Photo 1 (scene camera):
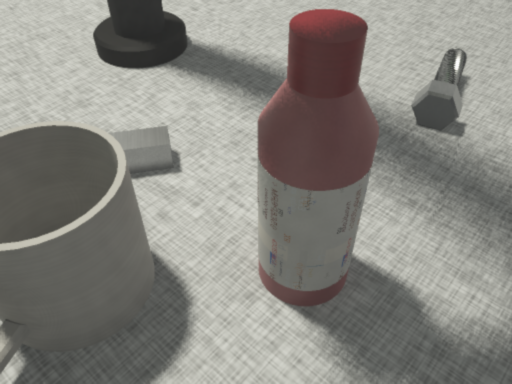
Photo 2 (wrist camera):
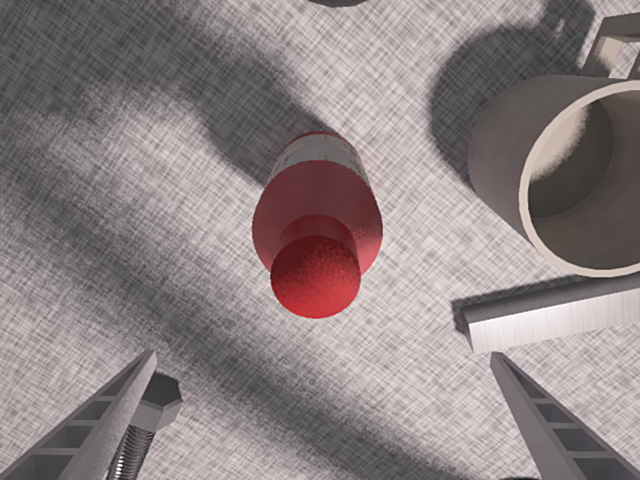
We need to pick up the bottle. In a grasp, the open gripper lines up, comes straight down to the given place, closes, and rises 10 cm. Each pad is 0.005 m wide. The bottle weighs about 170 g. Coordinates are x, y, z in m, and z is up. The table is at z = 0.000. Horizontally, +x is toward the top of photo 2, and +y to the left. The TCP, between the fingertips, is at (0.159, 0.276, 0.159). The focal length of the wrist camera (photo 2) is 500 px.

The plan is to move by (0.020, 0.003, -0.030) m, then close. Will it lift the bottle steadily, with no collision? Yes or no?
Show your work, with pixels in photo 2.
Open fingertips: (169, 256) and (460, 257)
Their height above the table: 0.129 m
Way in: clear.
The fingers overlap it by 0.016 m from their tips.
Width at the pads: 0.027 m
Once gripped, the pads press on it head-on.
Weight: about 170 g
Center of mass: (318, 204), 0.001 m horizontally from the middle of where it's gripped
The pads can hold that.
Answer: Yes

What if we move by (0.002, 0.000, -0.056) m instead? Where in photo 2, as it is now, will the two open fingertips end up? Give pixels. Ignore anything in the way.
(199, 273) and (445, 274)

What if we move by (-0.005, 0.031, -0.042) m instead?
(111, 306) and (372, 307)

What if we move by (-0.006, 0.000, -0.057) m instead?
(202, 290) and (444, 291)

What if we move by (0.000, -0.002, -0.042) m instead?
(196, 294) and (460, 295)

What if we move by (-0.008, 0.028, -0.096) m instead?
(163, 258) and (367, 259)

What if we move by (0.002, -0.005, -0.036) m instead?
(200, 295) and (472, 296)

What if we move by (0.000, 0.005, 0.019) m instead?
(111, 400) and (492, 402)
